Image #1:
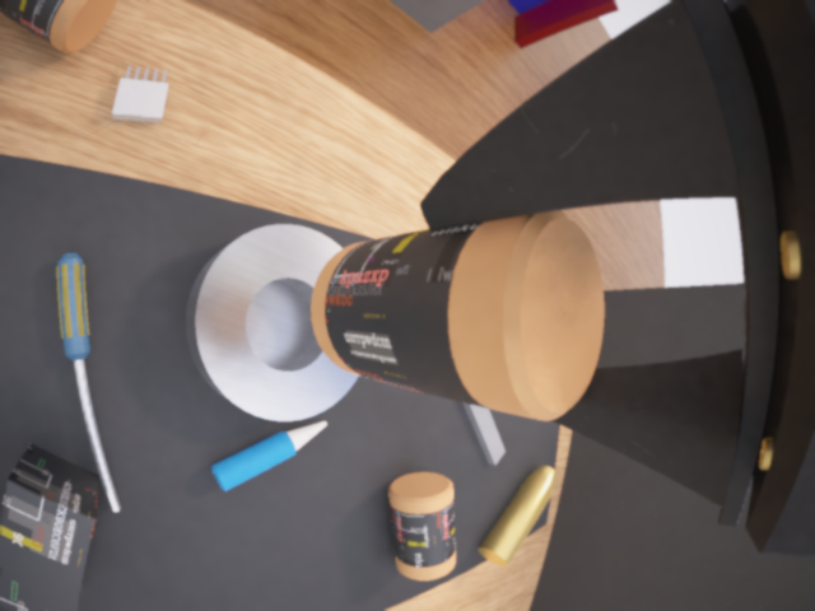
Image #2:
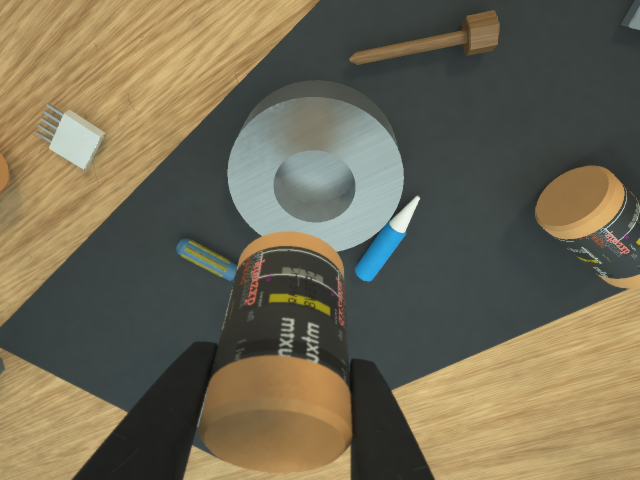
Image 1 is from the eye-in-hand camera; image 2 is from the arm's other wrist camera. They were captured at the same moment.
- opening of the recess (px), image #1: (290, 324)
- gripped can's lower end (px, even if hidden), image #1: (367, 308)
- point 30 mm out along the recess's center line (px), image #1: (321, 324)
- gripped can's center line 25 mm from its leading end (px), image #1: (421, 310)
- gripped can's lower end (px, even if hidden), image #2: (291, 269)
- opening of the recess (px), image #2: (314, 188)
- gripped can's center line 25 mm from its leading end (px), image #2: (286, 318)
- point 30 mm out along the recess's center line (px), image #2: (311, 220)
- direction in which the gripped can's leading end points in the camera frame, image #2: [0.02, -0.63, 0.77]
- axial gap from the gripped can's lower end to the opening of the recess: 66 mm
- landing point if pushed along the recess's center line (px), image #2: (303, 187)
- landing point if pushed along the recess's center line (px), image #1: (283, 314)

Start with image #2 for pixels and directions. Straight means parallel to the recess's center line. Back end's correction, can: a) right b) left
b

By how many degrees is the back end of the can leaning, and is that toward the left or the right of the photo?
2°, toward the right.

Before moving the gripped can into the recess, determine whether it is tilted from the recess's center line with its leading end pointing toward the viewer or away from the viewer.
toward

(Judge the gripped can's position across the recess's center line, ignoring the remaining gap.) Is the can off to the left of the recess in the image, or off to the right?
It's off to the left.

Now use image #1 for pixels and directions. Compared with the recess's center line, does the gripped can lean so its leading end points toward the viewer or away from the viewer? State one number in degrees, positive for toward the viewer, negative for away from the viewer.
-1

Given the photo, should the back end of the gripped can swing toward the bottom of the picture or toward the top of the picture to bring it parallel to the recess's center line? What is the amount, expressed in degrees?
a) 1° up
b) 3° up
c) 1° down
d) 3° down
b
